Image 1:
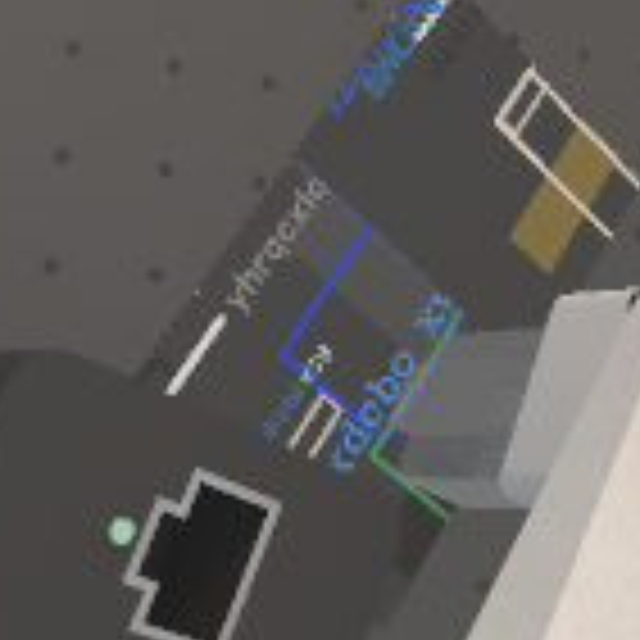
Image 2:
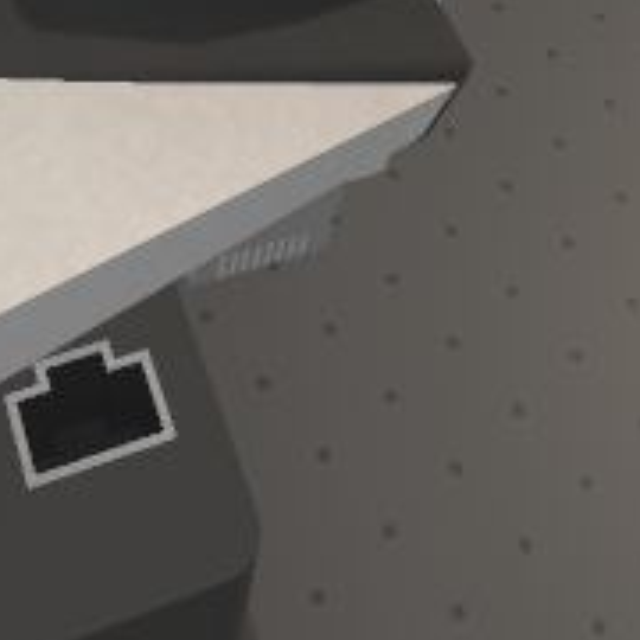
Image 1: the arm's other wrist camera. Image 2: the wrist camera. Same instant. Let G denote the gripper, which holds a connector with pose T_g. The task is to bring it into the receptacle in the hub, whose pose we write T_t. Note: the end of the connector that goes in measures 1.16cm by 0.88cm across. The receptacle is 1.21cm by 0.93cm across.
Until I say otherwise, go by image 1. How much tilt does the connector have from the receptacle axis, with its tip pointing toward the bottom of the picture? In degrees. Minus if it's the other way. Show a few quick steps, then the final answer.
Tip at (450, 420)
10 mm back along its center line: (534, 419)
If it were straight, that would be at (530, 422)
The difference has a component of 4.5 px toward the top of the picture
At about 13.7 px/mm, that's 4.5 / 13.7 = 0.3 mm
Its back end leans asin(0.3 / 10) = 2° that way, so its tip points toward the bottom of the picture
=> 2
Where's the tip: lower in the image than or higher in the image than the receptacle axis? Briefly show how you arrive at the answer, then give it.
Tip at (450, 420), receptacle at (208, 564)
Gap along the axis ≈ 26.3 mm
Pushed straight in, it lands at (271, 415)
Its miss has a component of 153.9 px toward the top of the picture
Scale that way ≈ 11.93 px/mm
Offset = 153.9 / 11.93 = 12.9 mm
=> Higher
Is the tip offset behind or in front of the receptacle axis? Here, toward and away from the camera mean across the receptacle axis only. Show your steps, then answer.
Image 1: tip at (450, 420), receptacle at (208, 564)
Image 2: tip at (245, 233), receptacle at (90, 416)
Let g be the gap along the axis, d the offset away from image 1's camera, and s the offset downward in image 1
s ≈ -12.9 mm
In image 1 it looks 15.4 mm out along the axis: 0.49 g + 0.87 d + 0.07 s = 15.4
In image 2 it looks 12.9 mm out along the axis: 0.39 g - 0.8 d - 0.45 s = 12.9
Solving: g = 26.3 mm, d = 3.9 mm
=> Behind
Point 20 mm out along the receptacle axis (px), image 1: (338, 582)
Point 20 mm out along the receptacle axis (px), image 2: (85, 315)
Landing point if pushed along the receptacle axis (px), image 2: (228, 373)
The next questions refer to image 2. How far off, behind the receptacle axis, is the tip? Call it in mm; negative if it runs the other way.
4.4
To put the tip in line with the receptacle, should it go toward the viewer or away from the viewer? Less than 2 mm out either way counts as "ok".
Toward
